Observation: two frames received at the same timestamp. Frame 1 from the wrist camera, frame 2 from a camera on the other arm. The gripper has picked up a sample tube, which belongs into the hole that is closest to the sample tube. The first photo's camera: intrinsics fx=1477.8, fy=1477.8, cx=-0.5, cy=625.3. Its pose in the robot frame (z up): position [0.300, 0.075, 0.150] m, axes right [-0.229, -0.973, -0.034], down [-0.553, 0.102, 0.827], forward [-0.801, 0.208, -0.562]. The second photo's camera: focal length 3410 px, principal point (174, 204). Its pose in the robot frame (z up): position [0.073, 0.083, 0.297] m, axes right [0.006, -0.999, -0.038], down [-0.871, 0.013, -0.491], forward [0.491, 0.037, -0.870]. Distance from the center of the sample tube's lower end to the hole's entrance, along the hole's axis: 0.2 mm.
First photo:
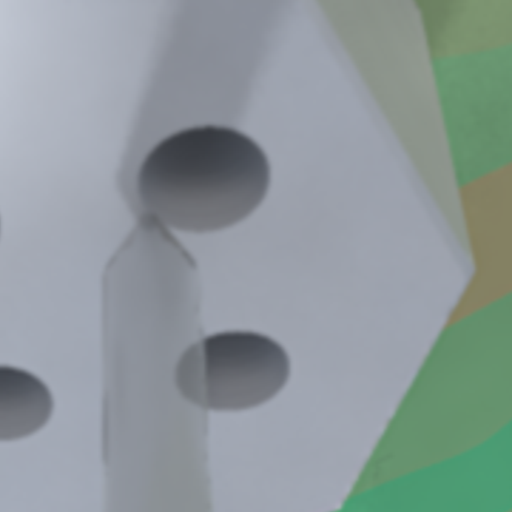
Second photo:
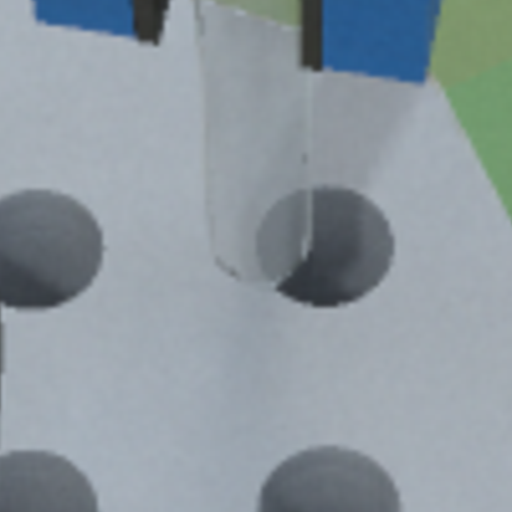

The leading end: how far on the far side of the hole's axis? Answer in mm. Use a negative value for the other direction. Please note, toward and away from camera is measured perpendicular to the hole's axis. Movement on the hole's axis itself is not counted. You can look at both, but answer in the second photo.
-3.5
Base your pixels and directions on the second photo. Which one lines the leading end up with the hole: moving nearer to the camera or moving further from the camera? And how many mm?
further, 3.5 mm
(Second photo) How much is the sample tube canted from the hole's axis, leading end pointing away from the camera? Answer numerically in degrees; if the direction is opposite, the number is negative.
-1
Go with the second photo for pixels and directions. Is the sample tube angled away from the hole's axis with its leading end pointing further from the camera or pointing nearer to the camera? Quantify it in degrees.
nearer, 1°
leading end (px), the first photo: (148, 222)
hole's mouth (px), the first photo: (203, 181)
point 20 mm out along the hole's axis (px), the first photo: (214, 342)
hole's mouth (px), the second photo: (324, 245)
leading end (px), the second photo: (260, 282)
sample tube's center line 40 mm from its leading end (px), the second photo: (252, 18)
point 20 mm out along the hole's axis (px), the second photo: (324, 125)
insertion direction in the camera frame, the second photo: [0.04, 0.49, 0.87]
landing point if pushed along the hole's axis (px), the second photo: (260, 283)
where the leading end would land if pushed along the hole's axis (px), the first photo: (148, 221)
